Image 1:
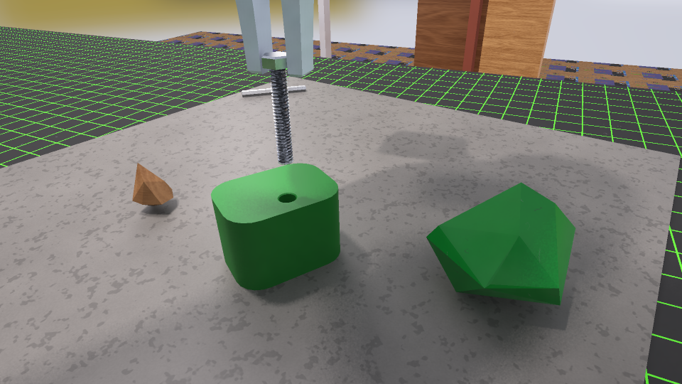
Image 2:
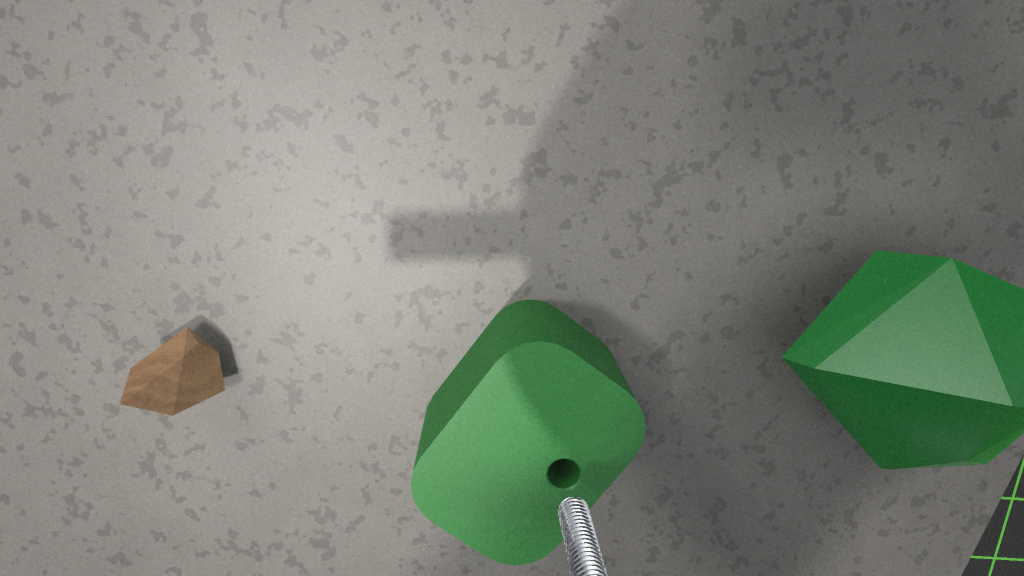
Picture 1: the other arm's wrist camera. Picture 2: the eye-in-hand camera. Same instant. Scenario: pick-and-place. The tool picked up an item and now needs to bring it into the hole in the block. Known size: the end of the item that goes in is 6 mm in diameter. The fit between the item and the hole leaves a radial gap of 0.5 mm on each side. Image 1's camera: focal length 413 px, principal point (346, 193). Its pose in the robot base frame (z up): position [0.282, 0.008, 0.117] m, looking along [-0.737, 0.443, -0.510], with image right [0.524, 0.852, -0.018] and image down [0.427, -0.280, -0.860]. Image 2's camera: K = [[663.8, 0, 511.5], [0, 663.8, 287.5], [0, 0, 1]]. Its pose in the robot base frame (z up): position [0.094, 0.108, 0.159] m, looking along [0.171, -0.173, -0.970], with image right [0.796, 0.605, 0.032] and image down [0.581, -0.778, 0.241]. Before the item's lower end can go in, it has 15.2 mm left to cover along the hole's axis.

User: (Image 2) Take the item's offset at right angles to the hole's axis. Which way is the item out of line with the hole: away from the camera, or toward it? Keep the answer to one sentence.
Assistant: It is out of line toward the camera.

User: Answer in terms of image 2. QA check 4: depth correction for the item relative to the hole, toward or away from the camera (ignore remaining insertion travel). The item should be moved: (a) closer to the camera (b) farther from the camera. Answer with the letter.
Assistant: b

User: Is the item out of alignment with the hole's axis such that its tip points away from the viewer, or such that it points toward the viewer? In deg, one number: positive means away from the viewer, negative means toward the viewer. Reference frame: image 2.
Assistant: 1.2
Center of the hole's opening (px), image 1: (287, 197)
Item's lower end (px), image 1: (285, 161)
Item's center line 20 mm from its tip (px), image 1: (281, 110)
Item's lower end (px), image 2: (573, 509)
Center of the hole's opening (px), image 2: (563, 474)
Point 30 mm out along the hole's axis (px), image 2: (583, 566)
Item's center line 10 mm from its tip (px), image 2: (580, 540)
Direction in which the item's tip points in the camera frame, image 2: [-0.04, -0.22, 0.98]
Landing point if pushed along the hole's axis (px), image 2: (564, 468)
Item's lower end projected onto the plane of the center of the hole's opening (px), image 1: (289, 195)

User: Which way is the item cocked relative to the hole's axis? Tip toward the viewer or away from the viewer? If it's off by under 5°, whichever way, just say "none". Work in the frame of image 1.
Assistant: none

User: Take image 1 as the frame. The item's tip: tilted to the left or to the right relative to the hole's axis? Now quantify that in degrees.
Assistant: 1.0° left
